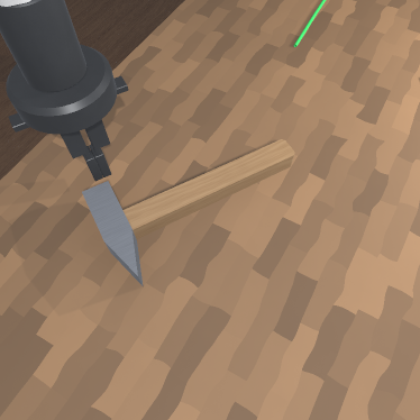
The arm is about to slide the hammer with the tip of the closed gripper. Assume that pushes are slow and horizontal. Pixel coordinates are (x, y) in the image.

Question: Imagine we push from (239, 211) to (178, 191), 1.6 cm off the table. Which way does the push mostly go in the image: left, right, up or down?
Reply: left

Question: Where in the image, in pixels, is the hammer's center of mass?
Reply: (125, 222)

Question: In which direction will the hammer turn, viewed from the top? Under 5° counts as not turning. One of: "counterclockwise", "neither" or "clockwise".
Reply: counterclockwise
